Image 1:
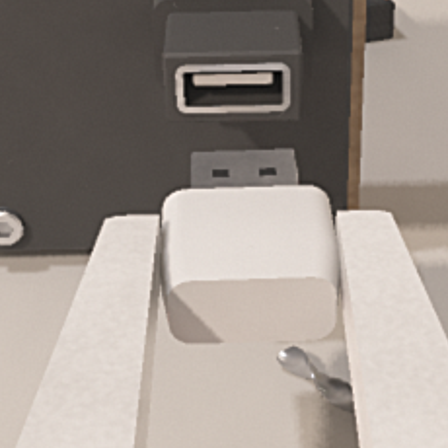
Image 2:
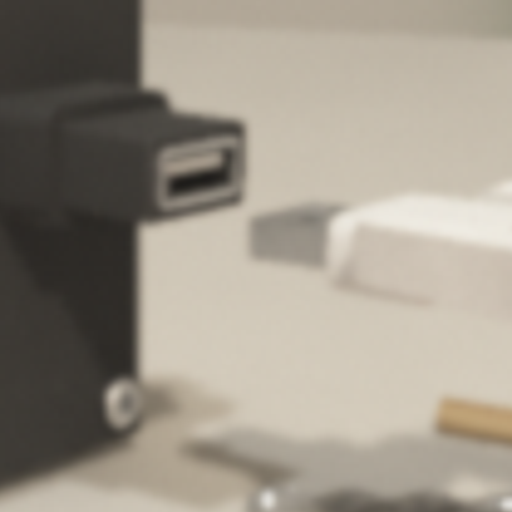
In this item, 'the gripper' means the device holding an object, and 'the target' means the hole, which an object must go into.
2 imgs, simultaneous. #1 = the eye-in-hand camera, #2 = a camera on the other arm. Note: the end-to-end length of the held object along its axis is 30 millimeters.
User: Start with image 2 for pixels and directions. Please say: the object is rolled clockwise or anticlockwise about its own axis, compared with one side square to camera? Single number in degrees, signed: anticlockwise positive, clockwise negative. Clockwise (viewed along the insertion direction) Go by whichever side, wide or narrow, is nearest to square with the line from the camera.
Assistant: +13
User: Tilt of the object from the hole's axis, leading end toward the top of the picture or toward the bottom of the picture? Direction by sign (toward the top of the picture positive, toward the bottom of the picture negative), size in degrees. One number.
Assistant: -2
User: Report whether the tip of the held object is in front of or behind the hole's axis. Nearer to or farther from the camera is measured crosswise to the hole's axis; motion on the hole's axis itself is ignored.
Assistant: behind
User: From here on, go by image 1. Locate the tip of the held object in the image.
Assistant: (243, 166)
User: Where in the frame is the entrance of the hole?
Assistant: (233, 88)
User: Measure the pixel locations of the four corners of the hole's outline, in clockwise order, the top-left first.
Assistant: (182, 71), (283, 69), (283, 105), (184, 107)
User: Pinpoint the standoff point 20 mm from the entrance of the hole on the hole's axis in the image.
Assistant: (233, 169)
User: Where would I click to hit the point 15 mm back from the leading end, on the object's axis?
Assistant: (247, 232)
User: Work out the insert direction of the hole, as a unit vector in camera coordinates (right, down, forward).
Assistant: [0.00, -0.53, 0.85]
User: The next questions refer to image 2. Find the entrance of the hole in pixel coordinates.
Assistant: (199, 172)
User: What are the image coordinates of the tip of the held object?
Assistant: (280, 229)
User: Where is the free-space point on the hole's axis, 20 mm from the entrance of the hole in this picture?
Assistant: (346, 196)
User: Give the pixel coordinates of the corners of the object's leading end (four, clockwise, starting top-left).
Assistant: (247, 217), (313, 201), (312, 241), (247, 259)
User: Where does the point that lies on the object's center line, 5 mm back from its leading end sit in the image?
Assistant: (318, 234)
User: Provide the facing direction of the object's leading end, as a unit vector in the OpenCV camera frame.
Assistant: [-0.78, -0.22, 0.58]
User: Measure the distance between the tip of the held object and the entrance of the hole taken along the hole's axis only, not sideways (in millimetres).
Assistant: 10.7
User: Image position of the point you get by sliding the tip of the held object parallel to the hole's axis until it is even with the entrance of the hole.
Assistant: (204, 216)
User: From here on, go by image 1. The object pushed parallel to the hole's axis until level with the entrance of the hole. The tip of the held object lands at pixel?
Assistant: (242, 124)
